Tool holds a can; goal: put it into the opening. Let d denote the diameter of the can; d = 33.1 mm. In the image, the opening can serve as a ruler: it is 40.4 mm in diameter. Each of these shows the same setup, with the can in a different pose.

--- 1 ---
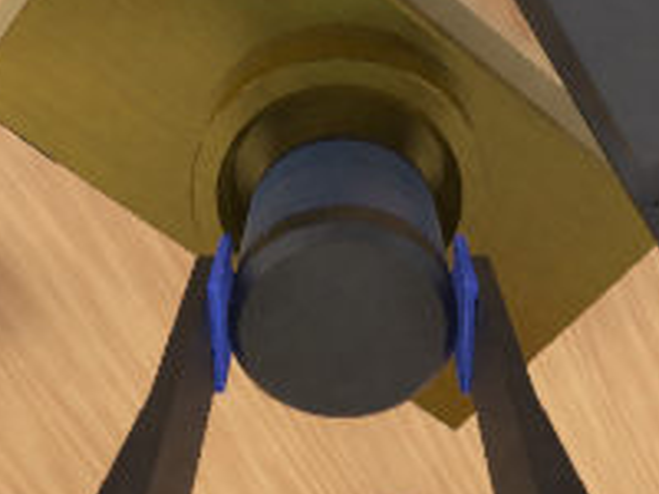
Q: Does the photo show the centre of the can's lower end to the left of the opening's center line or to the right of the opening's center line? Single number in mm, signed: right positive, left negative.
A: 1

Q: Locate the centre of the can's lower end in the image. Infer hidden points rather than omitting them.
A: (342, 213)

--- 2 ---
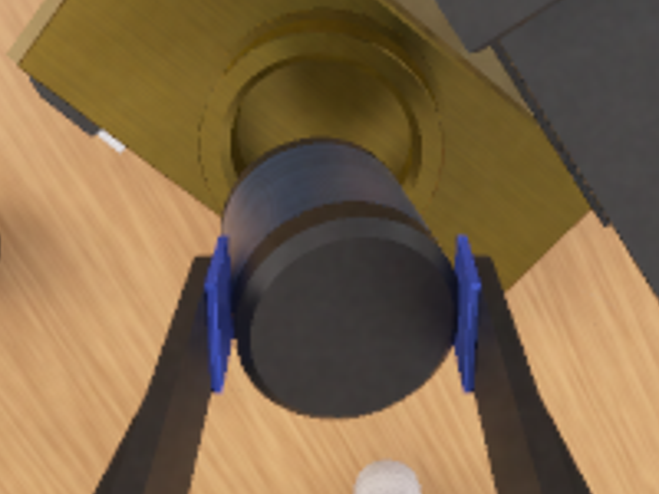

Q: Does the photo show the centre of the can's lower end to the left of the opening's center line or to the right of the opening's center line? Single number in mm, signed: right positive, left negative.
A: 1

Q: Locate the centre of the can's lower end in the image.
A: (312, 219)

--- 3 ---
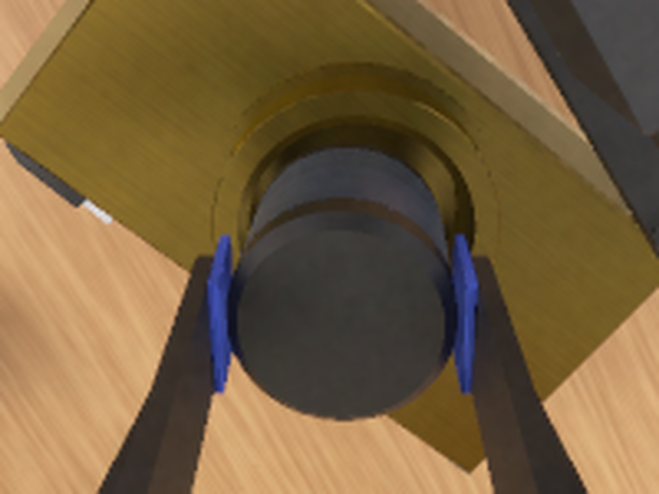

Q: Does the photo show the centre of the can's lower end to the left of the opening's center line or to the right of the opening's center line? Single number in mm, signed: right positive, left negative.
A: -1

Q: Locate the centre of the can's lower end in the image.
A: (349, 226)

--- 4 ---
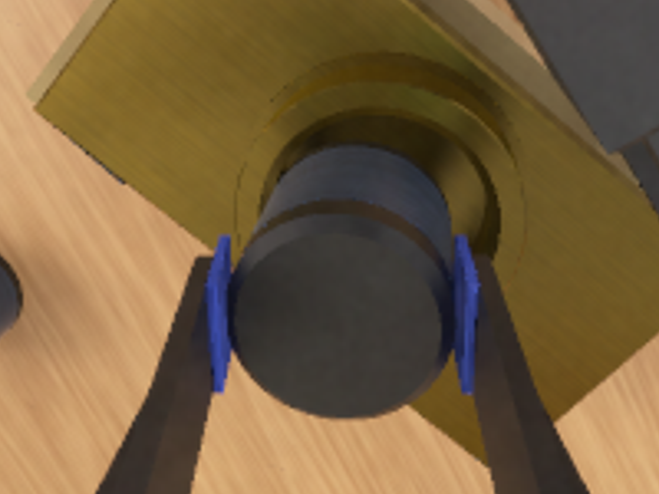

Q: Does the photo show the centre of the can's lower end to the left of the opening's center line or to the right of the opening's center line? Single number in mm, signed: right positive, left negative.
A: -3

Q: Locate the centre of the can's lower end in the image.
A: (359, 223)

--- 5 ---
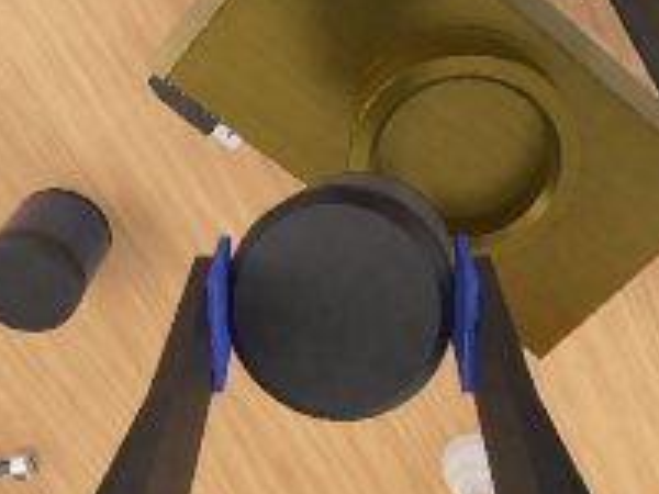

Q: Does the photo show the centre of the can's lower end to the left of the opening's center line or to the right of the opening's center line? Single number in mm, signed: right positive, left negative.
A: -23

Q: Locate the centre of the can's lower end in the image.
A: (362, 260)

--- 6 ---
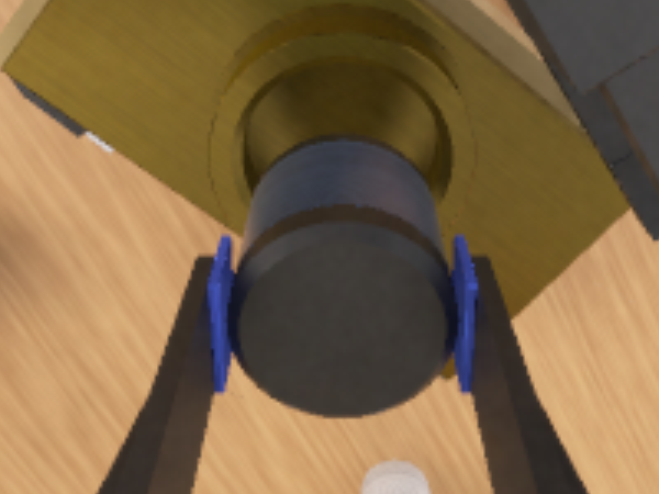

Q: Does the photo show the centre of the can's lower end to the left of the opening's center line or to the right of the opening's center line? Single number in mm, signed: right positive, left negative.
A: 0

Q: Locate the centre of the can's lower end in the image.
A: (342, 213)

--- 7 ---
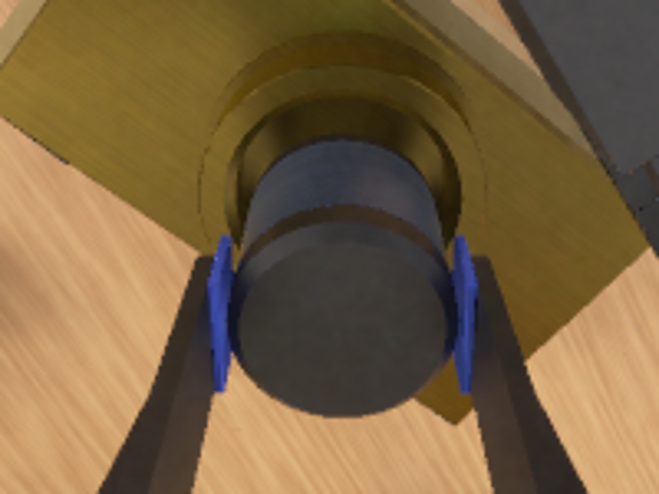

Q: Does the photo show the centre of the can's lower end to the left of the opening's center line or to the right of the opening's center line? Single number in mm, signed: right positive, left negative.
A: 0

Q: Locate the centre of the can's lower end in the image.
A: (342, 213)

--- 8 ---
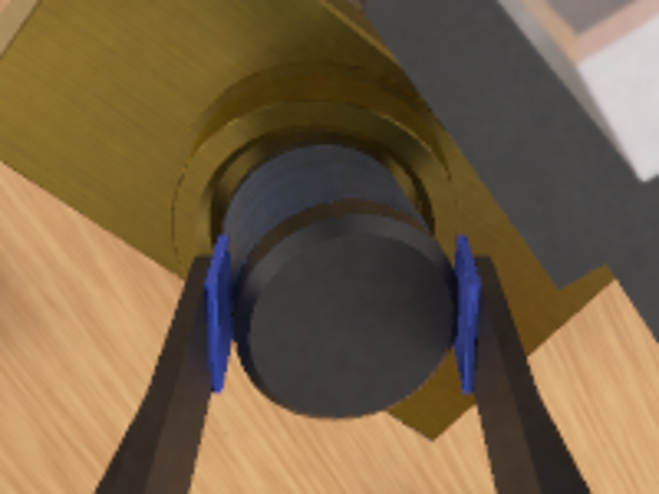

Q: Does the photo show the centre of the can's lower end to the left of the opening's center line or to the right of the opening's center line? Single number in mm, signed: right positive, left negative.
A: 0

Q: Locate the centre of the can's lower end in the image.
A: (314, 222)
